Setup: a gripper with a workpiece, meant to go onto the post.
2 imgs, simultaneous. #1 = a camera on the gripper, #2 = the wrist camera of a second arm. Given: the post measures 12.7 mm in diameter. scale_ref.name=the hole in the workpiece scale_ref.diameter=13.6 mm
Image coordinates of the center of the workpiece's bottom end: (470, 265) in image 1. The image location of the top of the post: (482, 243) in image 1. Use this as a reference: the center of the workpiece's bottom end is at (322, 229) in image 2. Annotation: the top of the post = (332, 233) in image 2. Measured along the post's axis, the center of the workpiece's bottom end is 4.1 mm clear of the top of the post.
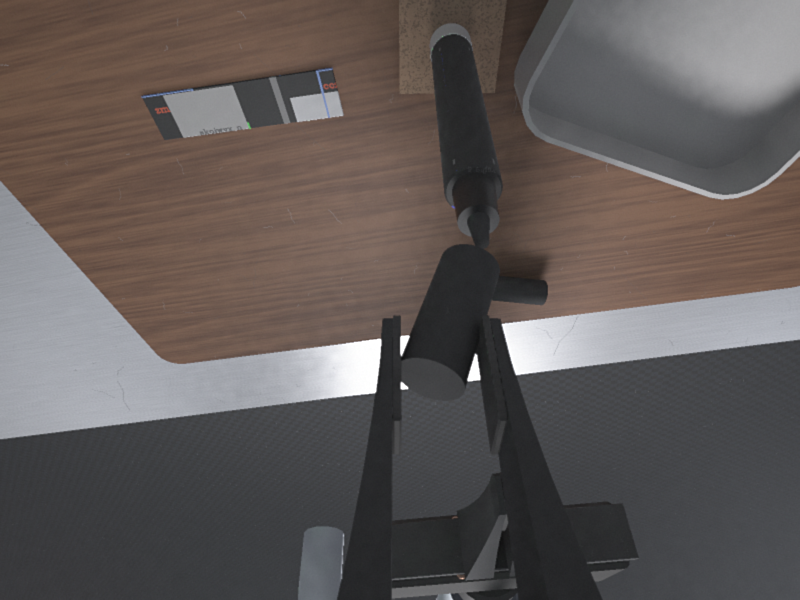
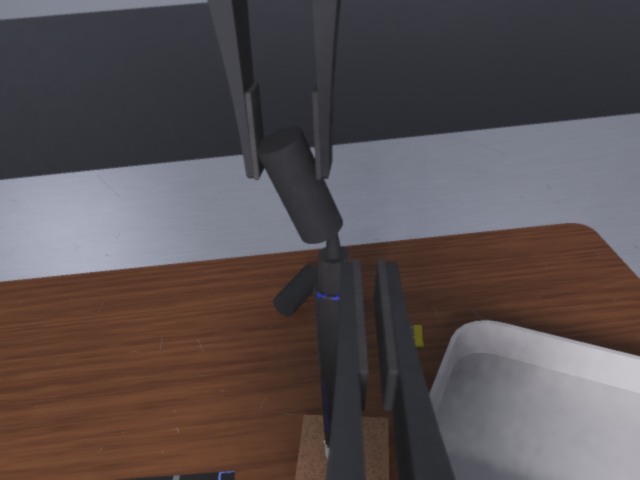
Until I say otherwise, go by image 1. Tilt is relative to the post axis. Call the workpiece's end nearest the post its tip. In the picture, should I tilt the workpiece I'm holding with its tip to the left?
Yes

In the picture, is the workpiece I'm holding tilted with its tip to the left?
No

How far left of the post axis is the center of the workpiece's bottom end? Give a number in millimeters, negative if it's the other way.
3.9

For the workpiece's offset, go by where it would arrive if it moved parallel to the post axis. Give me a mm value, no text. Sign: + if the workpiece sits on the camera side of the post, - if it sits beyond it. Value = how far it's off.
-3.4

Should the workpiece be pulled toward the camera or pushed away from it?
pulled
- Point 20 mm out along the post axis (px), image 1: (491, 300)
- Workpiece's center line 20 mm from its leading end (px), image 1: (449, 323)
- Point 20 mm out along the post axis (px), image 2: (330, 183)
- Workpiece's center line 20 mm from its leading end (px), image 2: (299, 183)
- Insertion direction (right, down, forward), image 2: [0.05, 0.83, 0.56]
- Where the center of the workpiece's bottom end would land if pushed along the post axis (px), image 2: (322, 239)
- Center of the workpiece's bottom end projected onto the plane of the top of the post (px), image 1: (468, 255)

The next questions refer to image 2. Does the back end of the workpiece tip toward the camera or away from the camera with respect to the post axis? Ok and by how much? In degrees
0 degrees
